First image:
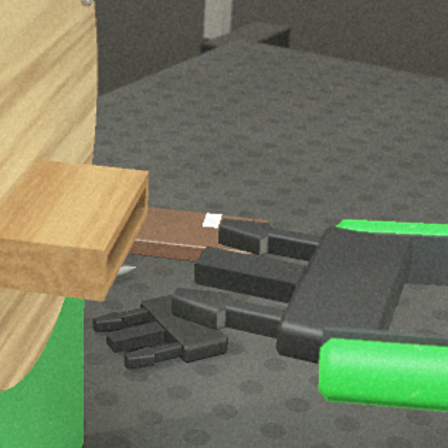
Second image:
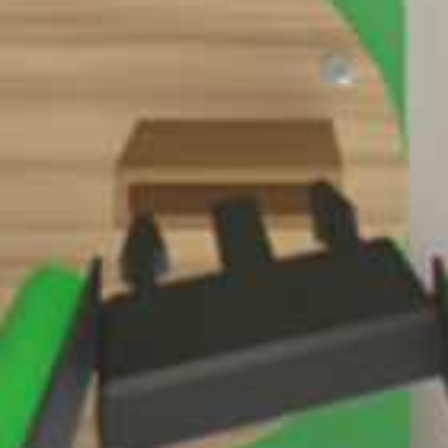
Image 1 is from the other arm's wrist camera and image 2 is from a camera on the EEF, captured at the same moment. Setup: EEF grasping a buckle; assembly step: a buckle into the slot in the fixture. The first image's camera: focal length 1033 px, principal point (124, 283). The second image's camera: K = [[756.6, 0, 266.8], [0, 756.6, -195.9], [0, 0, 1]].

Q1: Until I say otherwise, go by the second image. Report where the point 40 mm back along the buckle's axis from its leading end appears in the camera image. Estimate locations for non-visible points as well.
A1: (278, 375)

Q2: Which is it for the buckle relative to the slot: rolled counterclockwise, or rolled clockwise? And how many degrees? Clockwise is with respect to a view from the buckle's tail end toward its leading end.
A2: Counterclockwise, 6°

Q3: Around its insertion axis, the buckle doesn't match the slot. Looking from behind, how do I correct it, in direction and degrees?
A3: Clockwise by 6°

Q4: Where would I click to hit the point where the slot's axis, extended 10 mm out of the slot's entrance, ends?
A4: (226, 224)

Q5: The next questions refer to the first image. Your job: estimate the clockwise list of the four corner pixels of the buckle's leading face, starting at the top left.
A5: (224, 217), (223, 236), (171, 316), (171, 295)

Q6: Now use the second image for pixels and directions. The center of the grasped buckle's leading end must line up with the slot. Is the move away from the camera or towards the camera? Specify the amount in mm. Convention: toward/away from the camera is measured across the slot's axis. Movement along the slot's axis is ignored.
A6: Away, 5.1 mm

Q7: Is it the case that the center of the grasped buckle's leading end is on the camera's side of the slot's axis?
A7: Yes

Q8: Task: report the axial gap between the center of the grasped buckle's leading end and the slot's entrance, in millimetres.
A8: 16.3 mm

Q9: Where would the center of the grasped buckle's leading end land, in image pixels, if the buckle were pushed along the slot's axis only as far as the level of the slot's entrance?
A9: (237, 171)

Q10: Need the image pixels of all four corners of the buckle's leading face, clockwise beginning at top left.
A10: (130, 216), (328, 177), (331, 208), (133, 249)

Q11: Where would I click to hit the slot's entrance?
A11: (229, 198)

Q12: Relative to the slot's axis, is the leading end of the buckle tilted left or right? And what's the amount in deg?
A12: Left, 10°

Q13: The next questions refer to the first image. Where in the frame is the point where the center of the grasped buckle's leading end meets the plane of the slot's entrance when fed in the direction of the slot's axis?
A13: (125, 255)

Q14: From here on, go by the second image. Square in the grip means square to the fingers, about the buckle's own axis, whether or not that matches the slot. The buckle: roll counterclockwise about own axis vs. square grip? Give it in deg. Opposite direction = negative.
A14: 6

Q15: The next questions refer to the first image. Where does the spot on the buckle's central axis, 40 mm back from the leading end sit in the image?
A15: (385, 302)

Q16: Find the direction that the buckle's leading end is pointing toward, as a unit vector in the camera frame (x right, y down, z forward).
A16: [-0.92, -0.20, 0.34]

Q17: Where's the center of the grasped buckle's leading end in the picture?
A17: (199, 264)

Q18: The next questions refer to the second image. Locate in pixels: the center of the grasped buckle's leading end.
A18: (233, 212)

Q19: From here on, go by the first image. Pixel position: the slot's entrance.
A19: (127, 231)

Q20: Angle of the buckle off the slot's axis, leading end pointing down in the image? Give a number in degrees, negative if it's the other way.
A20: -4

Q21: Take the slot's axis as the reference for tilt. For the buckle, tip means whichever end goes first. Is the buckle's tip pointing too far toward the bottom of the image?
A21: No
